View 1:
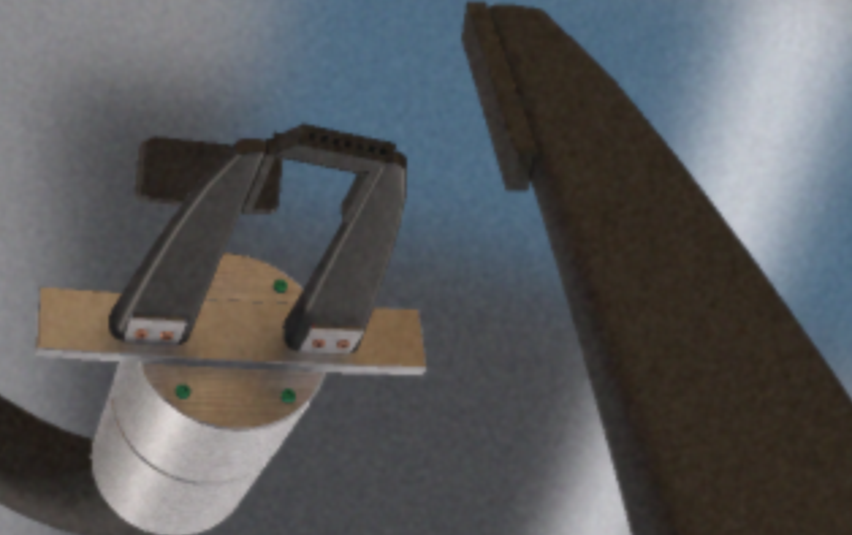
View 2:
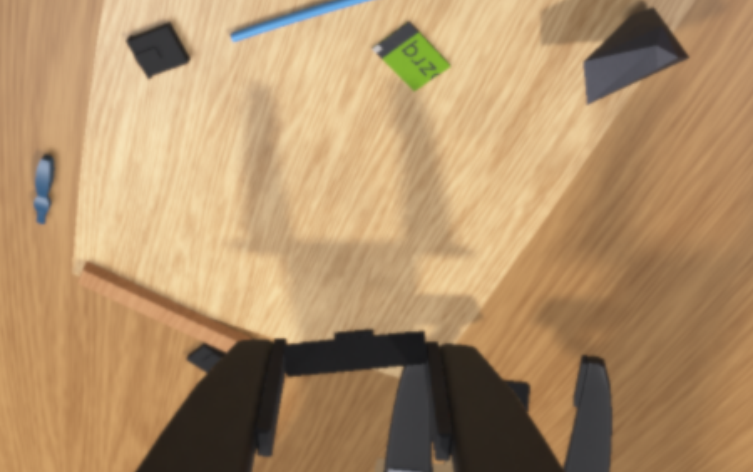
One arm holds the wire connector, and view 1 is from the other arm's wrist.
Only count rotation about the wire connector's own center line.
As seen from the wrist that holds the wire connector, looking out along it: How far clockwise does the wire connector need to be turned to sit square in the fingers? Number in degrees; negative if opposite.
+7
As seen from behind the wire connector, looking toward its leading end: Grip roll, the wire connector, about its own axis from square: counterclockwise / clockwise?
Counterclockwise
